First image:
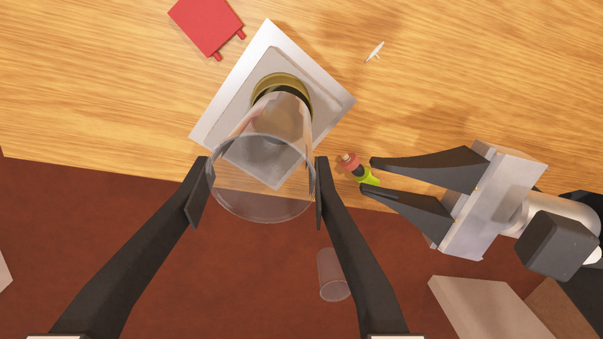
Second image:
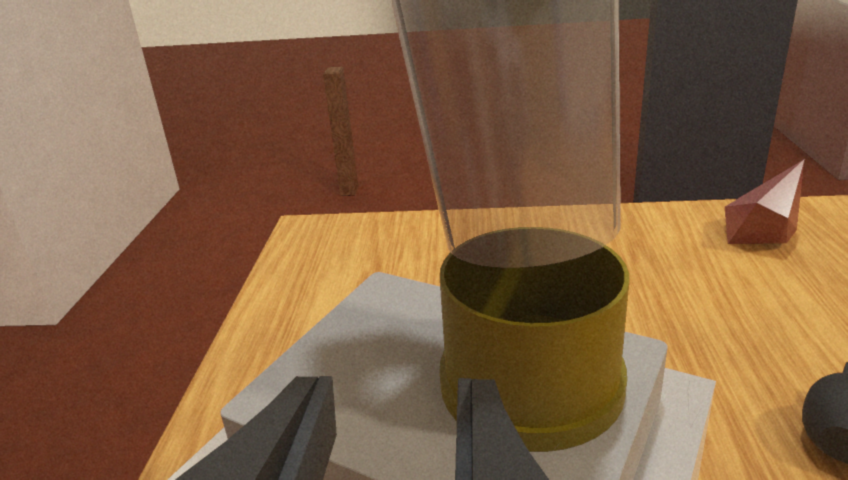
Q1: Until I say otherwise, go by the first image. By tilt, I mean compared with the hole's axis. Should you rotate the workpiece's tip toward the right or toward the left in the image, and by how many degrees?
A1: Toward the left, 9°
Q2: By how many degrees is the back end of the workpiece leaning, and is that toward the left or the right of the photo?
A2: 9°, toward the left.
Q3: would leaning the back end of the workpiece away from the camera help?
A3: no
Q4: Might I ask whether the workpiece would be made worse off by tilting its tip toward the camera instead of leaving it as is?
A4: Yes
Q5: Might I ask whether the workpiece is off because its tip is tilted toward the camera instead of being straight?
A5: Yes
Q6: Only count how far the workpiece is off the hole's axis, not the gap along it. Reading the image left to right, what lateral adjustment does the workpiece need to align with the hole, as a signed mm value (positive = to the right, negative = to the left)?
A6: +0.7 mm
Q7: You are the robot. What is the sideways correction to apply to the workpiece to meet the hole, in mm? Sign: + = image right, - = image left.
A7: +0.7 mm
